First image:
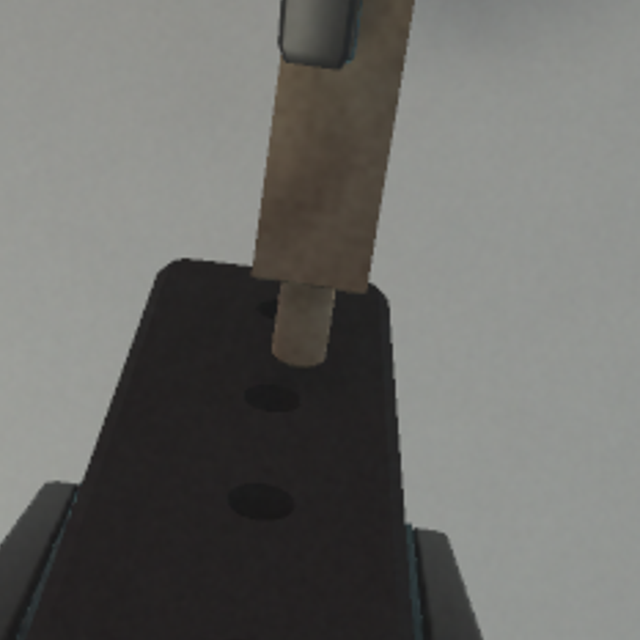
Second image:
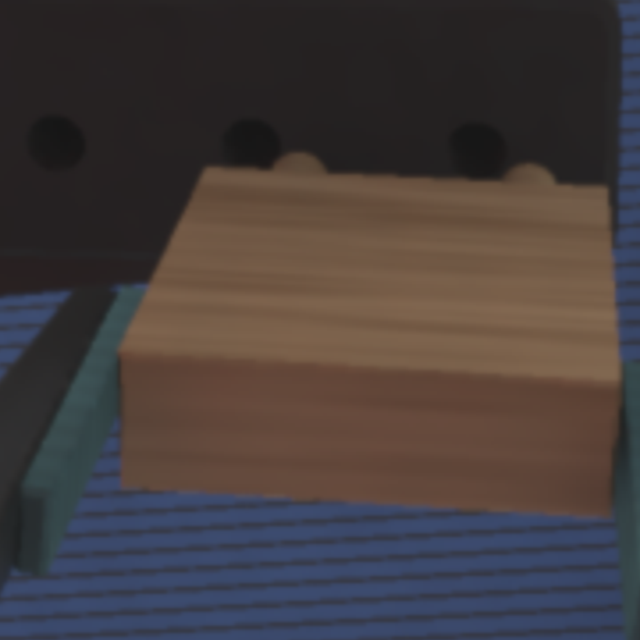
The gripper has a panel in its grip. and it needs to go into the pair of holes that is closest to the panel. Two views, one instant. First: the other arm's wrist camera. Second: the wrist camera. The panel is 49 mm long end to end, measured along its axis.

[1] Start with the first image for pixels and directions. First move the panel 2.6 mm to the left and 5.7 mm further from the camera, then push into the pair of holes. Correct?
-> No. That move goes the wrong way. Move the panel 2.6 mm to the left and 5.7 mm nearer to the camera. Then push it straight in.

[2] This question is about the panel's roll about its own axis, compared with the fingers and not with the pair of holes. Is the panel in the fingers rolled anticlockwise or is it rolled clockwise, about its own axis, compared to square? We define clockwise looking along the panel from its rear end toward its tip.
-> anticlockwise
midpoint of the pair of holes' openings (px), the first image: (277, 351)
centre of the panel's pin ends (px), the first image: (304, 314)
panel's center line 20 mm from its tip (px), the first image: (327, 160)
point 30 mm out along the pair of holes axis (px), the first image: (307, 109)
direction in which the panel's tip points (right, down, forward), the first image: [-0.12, 0.94, 0.33]
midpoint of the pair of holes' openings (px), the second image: (363, 148)
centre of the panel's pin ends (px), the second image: (413, 182)
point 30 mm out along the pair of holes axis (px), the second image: (332, 271)
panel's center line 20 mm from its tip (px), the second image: (397, 268)
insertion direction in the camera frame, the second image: [0.06, -0.25, 0.97]
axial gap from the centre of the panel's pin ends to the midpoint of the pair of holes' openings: 2.7 mm
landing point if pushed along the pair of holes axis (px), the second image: (415, 173)
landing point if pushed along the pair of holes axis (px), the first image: (301, 334)
